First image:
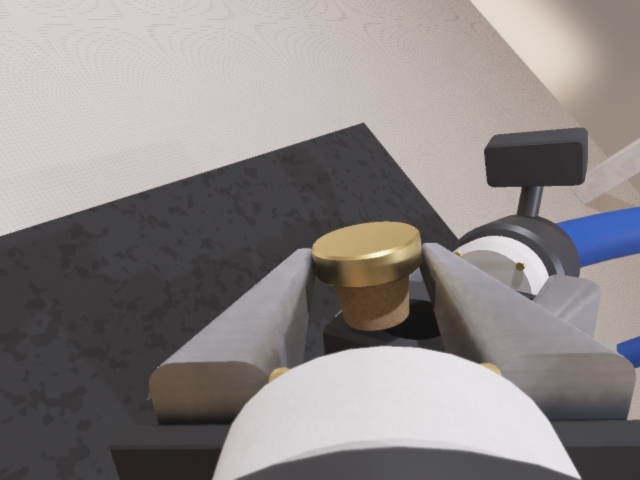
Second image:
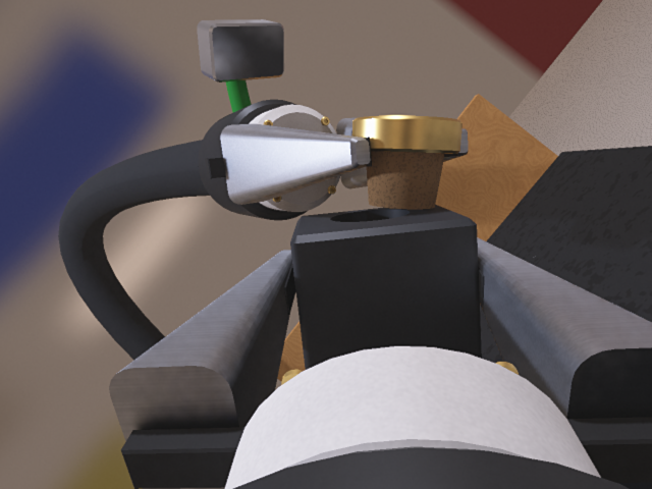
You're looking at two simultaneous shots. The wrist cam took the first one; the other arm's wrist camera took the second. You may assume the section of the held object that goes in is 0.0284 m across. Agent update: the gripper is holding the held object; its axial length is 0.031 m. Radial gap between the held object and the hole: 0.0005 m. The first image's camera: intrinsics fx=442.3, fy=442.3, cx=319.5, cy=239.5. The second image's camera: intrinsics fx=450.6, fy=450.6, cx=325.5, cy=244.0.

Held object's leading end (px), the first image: (376, 313)
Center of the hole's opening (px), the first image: (414, 317)
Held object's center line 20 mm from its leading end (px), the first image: (368, 266)
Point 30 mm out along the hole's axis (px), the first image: (414, 245)
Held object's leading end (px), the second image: (401, 205)
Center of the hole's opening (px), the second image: (369, 215)
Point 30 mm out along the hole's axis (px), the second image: (362, 132)
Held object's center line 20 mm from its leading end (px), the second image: (404, 151)
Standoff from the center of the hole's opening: 1.8 mm
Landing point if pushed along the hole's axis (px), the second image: (401, 209)
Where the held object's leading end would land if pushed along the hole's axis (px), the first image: (376, 317)
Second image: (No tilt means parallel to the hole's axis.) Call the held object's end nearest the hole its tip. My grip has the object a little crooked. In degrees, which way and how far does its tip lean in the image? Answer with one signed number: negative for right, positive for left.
7°
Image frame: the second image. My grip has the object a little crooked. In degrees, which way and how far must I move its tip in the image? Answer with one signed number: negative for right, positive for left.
-7°
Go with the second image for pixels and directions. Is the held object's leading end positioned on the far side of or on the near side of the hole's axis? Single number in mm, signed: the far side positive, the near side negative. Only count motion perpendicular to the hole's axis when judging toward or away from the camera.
7.6
